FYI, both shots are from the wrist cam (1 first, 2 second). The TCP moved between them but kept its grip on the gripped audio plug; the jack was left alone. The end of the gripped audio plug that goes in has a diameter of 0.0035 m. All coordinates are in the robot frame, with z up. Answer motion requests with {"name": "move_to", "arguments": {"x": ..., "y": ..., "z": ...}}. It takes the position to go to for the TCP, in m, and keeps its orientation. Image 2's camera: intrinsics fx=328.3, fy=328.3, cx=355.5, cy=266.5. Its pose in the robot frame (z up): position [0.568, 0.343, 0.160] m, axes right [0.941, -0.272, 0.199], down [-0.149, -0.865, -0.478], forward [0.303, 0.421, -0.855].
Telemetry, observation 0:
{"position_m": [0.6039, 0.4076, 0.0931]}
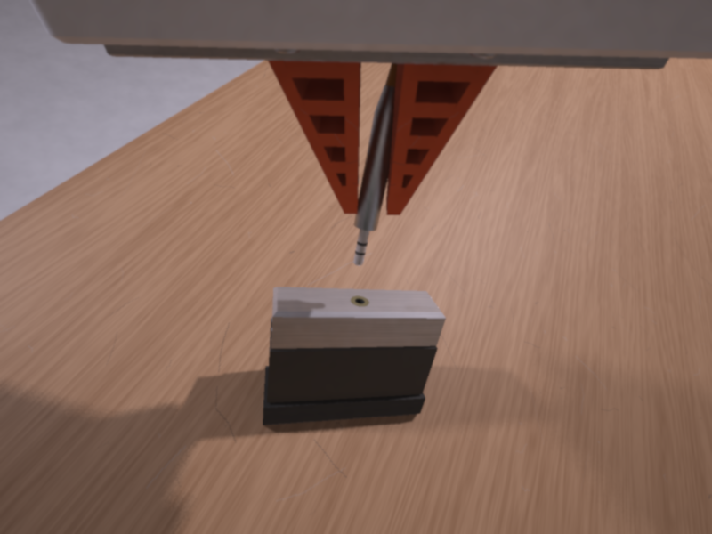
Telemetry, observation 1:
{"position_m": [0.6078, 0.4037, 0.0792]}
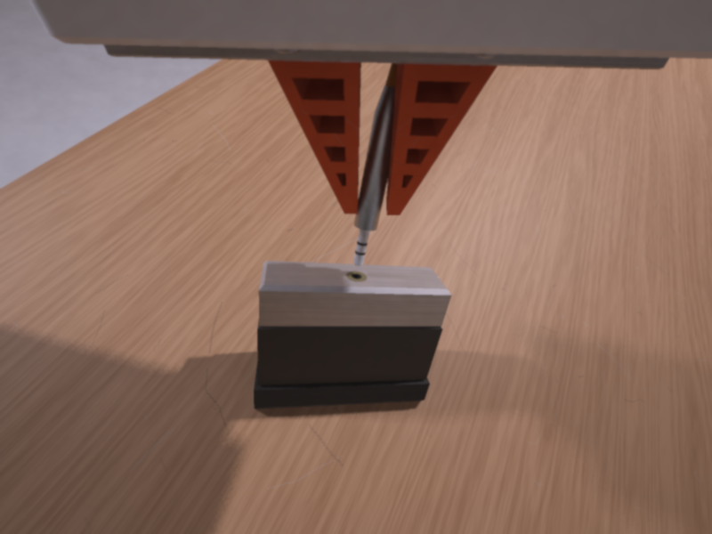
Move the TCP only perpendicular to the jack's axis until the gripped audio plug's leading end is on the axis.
{"name": "move_to", "arguments": {"x": 0.6072, "y": 0.4022, "z": 0.0802}}
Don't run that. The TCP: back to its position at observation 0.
{"name": "move_to", "arguments": {"x": 0.6039, "y": 0.4076, "z": 0.0931}}
